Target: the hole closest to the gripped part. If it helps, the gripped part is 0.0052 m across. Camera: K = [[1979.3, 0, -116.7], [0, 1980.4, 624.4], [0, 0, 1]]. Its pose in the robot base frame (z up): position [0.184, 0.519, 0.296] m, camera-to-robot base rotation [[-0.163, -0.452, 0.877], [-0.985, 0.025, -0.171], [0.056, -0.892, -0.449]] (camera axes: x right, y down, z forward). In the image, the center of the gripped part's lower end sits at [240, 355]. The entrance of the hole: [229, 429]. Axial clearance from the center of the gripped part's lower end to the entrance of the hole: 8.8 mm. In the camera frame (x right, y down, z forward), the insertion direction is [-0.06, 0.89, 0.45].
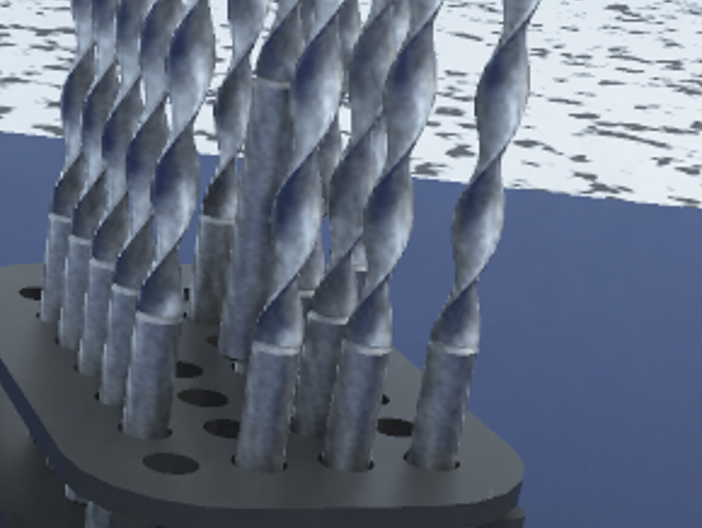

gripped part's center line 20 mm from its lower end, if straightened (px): [266, 176]
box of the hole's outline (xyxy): [202, 419, 257, 438]
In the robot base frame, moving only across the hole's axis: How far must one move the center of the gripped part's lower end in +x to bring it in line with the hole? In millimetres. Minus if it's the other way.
0
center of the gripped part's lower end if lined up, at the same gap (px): [240, 354]
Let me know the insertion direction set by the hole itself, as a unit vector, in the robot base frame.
[0.00, 0.00, -1.00]
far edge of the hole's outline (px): [231, 419]
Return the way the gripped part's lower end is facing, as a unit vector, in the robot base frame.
[0.05, -0.02, -1.00]
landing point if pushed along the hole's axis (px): [229, 429]
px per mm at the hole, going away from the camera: 3.1
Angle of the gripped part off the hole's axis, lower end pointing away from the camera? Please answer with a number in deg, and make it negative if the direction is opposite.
+3
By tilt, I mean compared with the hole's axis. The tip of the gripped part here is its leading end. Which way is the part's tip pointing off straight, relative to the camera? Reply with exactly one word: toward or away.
away
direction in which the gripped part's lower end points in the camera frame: [-0.04, 0.87, 0.49]
